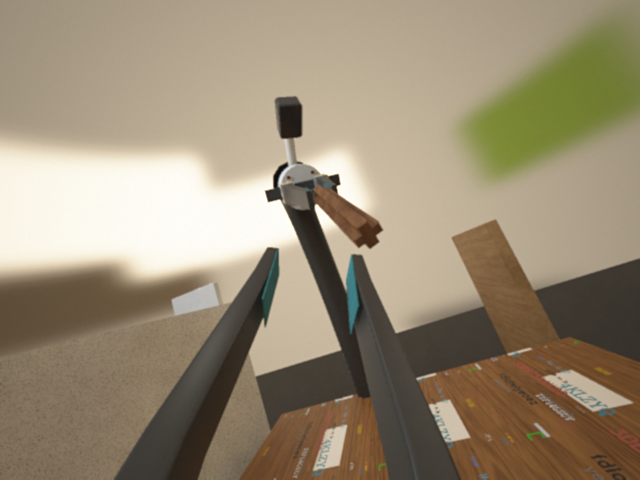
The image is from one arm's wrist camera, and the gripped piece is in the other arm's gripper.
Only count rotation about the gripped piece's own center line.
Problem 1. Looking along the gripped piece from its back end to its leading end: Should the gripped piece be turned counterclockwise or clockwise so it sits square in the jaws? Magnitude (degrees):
Counterclockwise, 24°

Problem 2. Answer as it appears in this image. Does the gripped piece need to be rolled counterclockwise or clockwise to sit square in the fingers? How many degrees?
Clockwise, 24°
